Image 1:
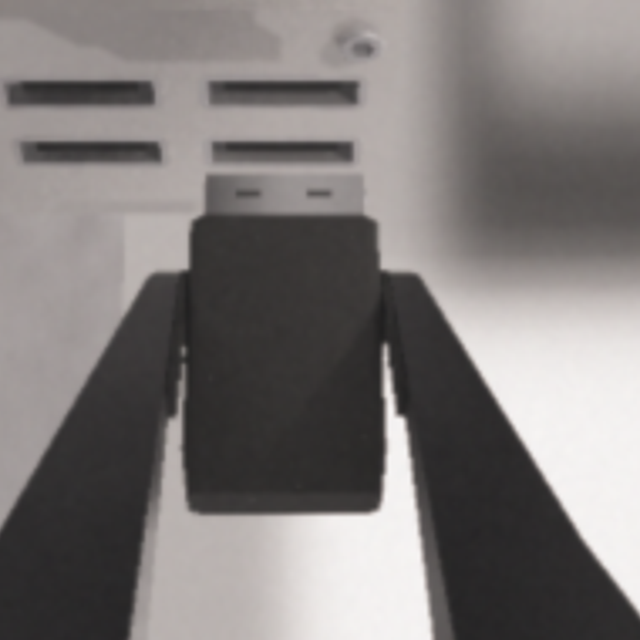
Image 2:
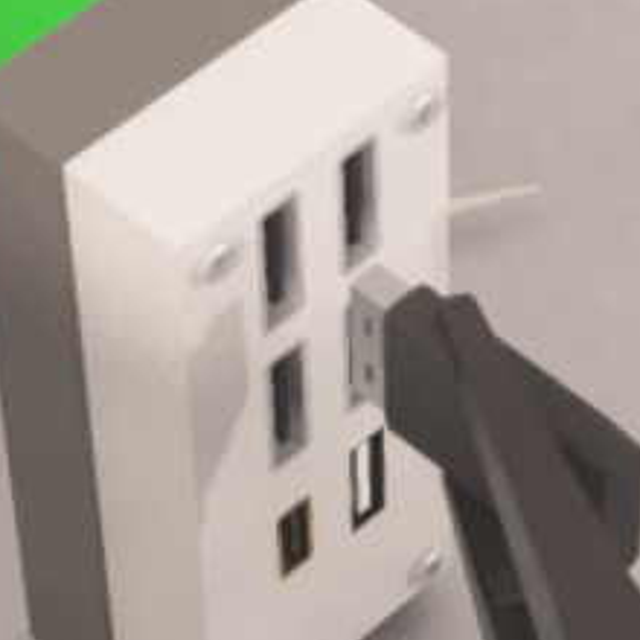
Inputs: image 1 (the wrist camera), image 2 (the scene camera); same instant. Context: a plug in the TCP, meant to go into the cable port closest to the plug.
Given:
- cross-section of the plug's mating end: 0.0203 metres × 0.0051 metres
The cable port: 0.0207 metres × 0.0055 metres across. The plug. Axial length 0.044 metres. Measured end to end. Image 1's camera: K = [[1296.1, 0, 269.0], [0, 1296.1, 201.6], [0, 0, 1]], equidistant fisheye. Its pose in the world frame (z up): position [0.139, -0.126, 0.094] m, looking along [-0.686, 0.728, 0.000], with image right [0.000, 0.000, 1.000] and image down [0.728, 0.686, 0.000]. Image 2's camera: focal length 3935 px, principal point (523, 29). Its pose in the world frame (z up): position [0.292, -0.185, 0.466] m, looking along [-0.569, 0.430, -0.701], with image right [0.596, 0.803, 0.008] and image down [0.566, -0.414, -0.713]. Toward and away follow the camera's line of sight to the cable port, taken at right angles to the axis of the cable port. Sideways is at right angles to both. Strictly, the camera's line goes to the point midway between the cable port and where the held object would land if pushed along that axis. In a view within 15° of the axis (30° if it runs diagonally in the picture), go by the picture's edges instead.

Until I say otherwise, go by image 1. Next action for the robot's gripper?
It's lined up and straight, so push it straight in.
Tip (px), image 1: (283, 183)
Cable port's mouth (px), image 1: (283, 92)
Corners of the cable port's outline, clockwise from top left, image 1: (206, 79), (360, 80), (357, 105), (207, 105)
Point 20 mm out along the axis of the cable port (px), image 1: (284, 216)
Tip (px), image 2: (364, 325)
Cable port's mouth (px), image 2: (280, 263)
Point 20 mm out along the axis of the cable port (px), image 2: (392, 346)
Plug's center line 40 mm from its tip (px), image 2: (599, 501)
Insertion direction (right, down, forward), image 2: [-0.72, -0.49, 0.49]
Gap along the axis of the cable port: 15 mm
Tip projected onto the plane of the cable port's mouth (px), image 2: (280, 263)
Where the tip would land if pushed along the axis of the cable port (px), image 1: (283, 92)
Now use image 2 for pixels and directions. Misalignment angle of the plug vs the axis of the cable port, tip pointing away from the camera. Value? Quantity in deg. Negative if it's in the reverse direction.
-0.1
